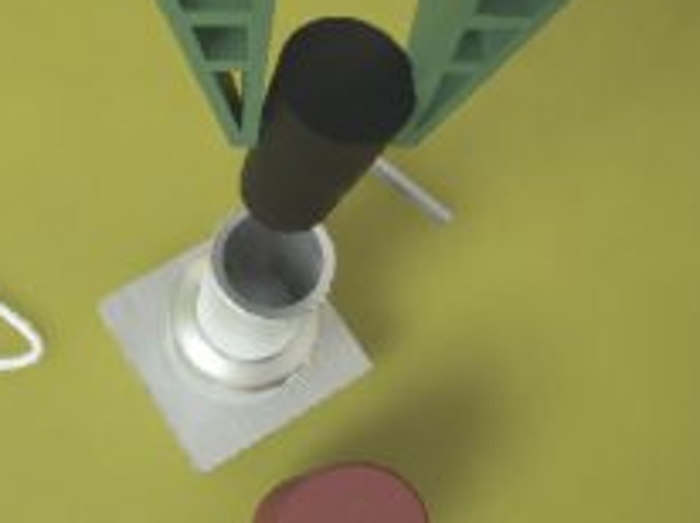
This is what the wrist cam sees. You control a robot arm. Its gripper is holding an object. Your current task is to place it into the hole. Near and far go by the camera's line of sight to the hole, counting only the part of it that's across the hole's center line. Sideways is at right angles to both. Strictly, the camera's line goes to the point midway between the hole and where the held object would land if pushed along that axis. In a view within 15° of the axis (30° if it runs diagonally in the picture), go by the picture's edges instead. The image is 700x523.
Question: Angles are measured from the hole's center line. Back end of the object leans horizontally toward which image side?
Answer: Right
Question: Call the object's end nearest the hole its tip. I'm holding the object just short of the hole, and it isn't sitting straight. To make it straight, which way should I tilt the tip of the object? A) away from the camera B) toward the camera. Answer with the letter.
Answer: A
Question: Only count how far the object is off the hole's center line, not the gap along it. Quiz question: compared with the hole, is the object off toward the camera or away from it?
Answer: Away from it
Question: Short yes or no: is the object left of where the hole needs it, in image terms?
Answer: Yes
